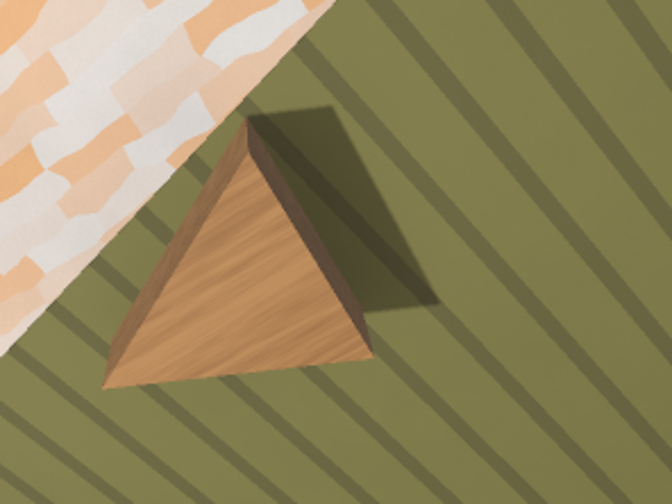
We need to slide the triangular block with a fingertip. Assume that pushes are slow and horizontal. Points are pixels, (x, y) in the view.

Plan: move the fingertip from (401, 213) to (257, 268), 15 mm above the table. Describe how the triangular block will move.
It slides along with almost no turn.
